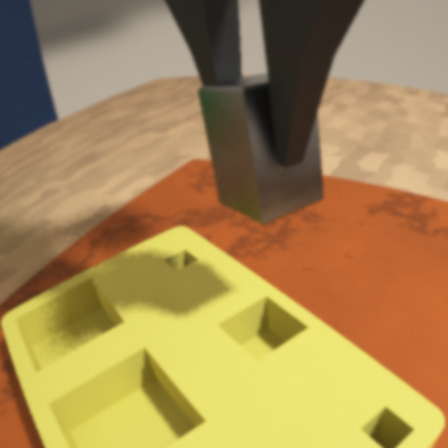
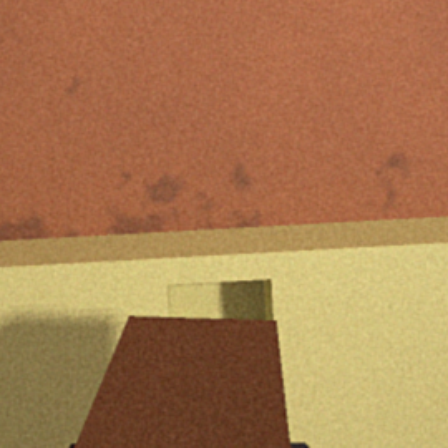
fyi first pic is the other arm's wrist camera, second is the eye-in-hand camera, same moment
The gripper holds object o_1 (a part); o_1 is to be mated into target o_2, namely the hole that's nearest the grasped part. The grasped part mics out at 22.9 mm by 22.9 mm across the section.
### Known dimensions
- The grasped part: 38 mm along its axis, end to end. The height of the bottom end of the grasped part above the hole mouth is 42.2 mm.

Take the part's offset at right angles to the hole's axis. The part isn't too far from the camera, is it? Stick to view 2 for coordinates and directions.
No, it isn't.
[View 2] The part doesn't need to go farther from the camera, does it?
Yes, it does.
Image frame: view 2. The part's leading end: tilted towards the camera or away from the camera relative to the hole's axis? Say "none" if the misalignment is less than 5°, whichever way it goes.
none
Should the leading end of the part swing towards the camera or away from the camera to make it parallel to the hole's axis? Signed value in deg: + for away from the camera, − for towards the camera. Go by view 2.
+1
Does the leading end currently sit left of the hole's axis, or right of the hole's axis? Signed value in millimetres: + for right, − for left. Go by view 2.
-4.3
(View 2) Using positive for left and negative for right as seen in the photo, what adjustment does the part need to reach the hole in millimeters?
-4.3 mm
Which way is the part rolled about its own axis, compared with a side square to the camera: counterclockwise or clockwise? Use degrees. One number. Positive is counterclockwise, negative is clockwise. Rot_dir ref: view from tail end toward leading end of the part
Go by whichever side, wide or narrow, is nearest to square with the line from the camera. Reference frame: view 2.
+7
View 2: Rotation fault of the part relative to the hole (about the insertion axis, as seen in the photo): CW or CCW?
CW
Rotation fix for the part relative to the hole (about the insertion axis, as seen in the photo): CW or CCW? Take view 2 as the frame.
CCW
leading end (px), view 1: (271, 203)
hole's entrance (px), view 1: (262, 325)
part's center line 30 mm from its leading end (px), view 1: (258, 107)
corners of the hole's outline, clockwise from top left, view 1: (216, 324), (266, 295), (309, 327), (257, 361)
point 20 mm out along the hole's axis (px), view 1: (258, 281)
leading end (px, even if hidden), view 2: (202, 387)
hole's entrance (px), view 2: (221, 333)
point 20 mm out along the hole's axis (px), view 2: (227, 379)
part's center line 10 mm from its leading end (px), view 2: (198, 424)
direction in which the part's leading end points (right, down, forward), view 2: [0.09, -0.04, 1.00]
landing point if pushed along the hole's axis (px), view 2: (198, 288)
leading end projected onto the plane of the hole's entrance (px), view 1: (276, 306)
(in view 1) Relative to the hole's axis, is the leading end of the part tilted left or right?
right
